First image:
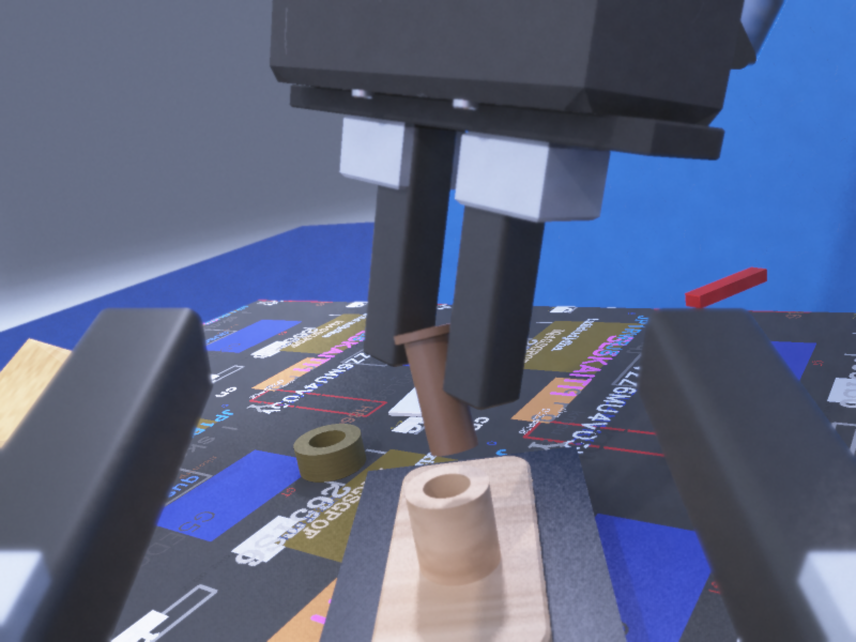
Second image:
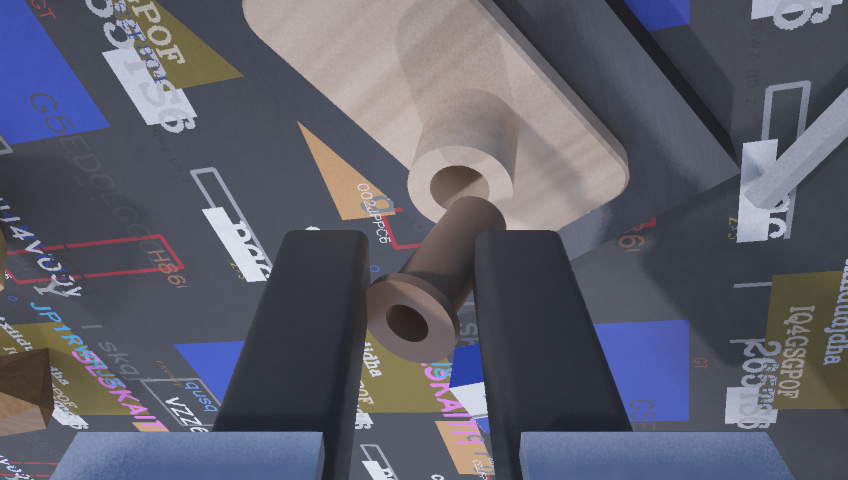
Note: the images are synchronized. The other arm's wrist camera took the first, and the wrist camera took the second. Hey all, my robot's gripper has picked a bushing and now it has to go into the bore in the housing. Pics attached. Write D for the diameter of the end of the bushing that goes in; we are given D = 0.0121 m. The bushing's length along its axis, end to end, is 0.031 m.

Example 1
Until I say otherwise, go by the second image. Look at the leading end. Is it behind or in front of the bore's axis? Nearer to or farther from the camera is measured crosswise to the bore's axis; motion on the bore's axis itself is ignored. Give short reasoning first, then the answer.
The second image: leading end at (476, 223), bore at (459, 189)
The first image: leading end at (454, 449), bore at (446, 485)
Let g be the gap along the axis, d the offset away from the second image's camera, and s the offset to the right in the second image
s ≈ 4.4 mm
In the second image it looks 5.7 mm out along the axis: 0.63 g + 0.78 d - 0.02 s = 5.7
In the first image it looks 8.3 mm out along the axis: 0.88 g - 0.26 d - 0.41 s = 8.3
Solving: g = 11.0 mm, d = -1.5 mm
So: In front

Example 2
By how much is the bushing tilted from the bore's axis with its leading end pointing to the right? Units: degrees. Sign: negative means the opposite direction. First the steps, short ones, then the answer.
Leading end at (476, 223)
30 mm back along its center line: (408, 321)
If it were straight, that would be at (457, 349)
The difference has a component of 52.7 px to the left
At about 6.4 px/mm, that's 52.7 / 6.4 = 8.2 mm
Its rear end leans asin(8.2 / 30) = 16° that way, so its leading end points to the right
So: 16

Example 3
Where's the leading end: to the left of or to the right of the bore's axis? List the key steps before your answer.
Leading end at (476, 223), bore at (459, 189)
Gap along the axis ≈ 11.1 mm
Pushed straight in, it lands at (481, 187)
Its miss has a component of 21.6 px to the right
Scale that way ≈ 4.9 px/mm
Offset = 21.6 / 4.9 = 4.4 mm
So: Right

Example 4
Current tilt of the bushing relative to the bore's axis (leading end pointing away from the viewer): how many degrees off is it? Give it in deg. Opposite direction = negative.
6

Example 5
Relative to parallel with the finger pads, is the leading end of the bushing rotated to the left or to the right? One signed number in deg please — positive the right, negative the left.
25
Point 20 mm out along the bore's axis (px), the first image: (433, 414)
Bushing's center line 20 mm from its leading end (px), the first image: (435, 370)
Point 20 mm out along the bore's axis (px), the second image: (446, 257)
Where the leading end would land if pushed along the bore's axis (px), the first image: (461, 488)
